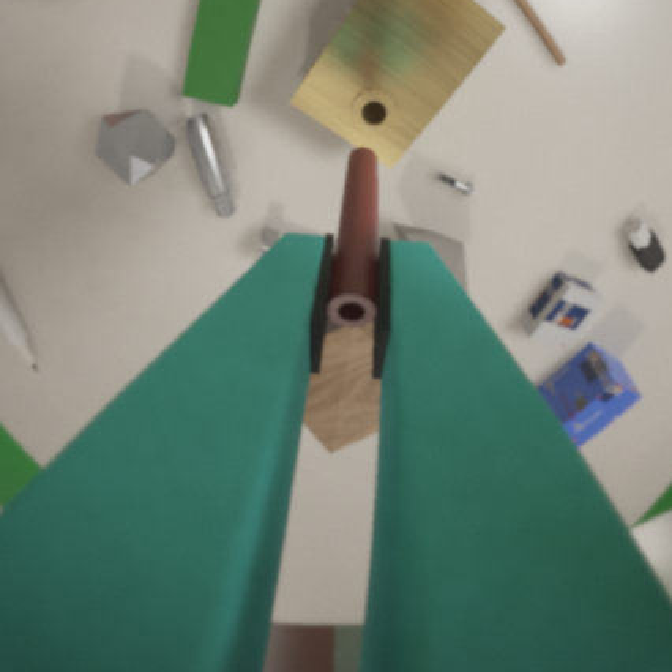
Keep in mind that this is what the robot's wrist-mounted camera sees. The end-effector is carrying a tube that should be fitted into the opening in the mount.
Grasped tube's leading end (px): (362, 160)
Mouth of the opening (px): (374, 113)
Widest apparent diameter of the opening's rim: 26 px
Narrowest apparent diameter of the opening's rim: 25 px
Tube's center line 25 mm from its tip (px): (359, 207)
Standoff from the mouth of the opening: 0.0375 m
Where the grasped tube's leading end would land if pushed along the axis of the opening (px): (365, 115)
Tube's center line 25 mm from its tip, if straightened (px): (359, 207)

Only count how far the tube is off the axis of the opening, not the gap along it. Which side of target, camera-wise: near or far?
Far.

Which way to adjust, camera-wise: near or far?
Near.

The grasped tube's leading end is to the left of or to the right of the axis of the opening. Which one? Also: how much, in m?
0.0031 m left

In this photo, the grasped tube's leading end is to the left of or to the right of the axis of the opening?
Left

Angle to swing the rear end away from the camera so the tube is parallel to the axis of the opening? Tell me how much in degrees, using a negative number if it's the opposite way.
0
